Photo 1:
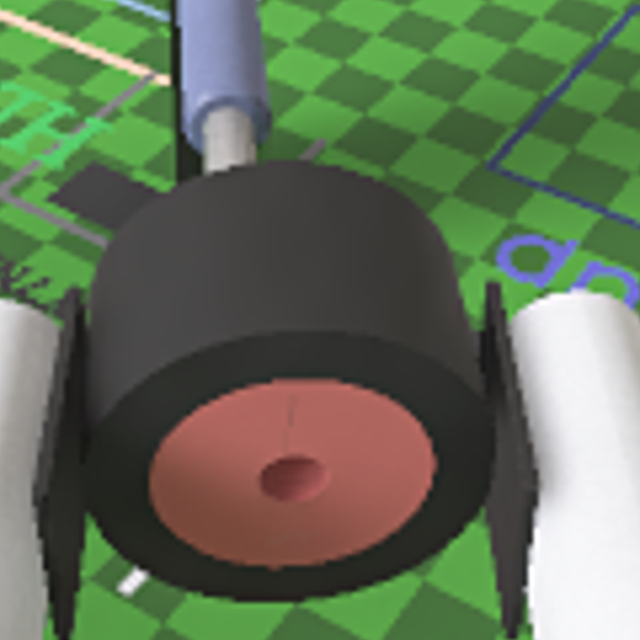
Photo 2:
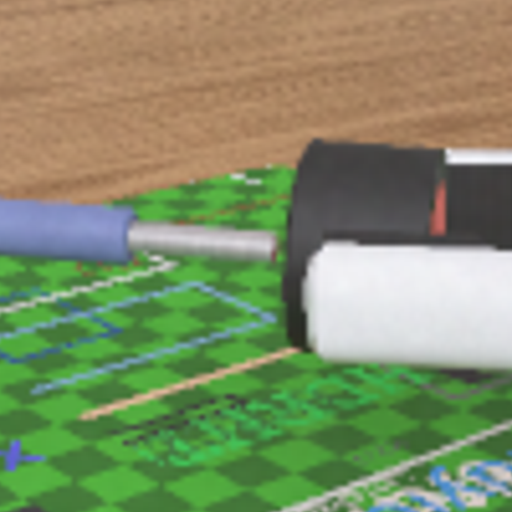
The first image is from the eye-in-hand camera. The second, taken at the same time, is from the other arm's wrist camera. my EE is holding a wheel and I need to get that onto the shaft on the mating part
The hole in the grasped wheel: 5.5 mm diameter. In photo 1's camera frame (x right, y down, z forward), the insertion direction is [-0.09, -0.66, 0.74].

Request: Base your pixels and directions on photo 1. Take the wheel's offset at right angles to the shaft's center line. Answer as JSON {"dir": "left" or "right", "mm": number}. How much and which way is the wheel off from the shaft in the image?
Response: {"dir": "right", "mm": 3}
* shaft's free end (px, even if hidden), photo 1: (240, 275)
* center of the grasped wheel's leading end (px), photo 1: (274, 301)
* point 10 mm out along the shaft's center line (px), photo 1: (246, 352)
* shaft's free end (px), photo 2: (275, 248)
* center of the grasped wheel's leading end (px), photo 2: (302, 245)
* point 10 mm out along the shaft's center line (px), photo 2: (340, 254)
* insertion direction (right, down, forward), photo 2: [-0.98, -0.09, 0.15]
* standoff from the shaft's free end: 4 mm
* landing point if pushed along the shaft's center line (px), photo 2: (279, 243)
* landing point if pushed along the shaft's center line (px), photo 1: (271, 274)
